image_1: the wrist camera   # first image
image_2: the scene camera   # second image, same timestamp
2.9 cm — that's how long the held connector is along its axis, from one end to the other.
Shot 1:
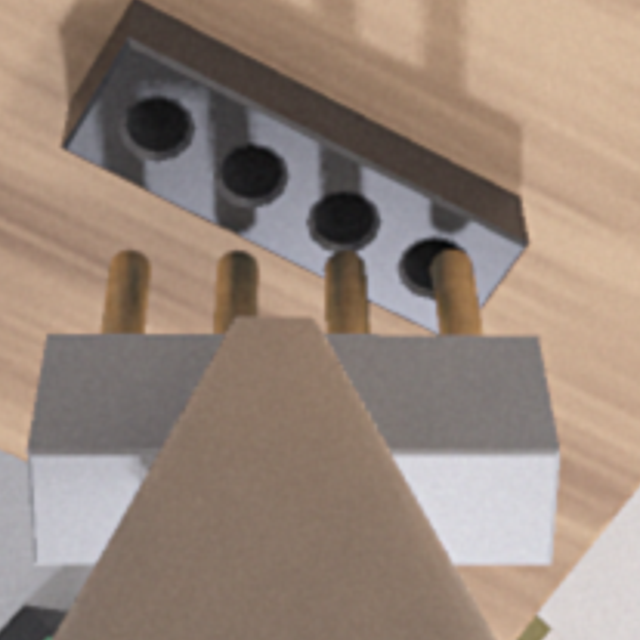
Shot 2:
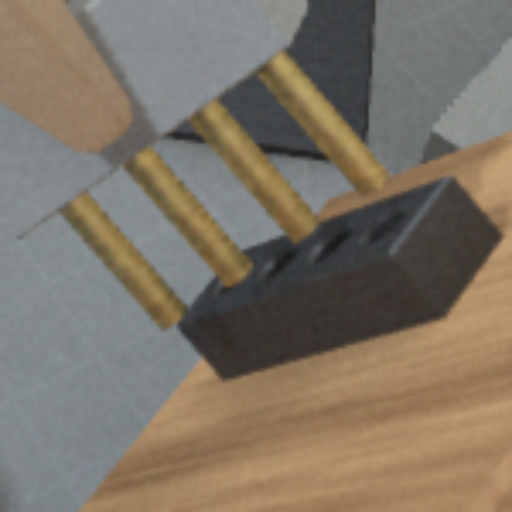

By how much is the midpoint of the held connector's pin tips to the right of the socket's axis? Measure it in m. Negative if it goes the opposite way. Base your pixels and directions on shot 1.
-0.0005
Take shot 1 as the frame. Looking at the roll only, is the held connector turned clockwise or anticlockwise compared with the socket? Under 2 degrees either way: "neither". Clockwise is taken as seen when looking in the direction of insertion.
anticlockwise
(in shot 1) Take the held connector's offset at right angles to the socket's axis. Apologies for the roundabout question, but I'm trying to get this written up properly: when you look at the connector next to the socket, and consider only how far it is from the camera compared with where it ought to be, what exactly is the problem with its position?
It's too far from the camera
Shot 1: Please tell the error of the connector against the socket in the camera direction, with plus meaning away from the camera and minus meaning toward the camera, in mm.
+4.2 mm
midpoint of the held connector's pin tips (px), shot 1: (291, 267)
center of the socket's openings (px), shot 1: (297, 199)
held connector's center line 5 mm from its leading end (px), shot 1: (291, 304)
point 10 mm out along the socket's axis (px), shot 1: (298, 270)
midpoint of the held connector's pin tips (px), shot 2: (272, 253)
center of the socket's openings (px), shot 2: (305, 252)
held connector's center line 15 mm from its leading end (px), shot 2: (164, 127)
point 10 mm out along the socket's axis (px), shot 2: (234, 170)
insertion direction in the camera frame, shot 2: [0.65, 0.76, 0.08]
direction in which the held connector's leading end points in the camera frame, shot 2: [0.65, 0.76, 0.08]
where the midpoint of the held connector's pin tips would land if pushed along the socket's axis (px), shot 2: (293, 277)
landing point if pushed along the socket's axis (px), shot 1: (291, 247)
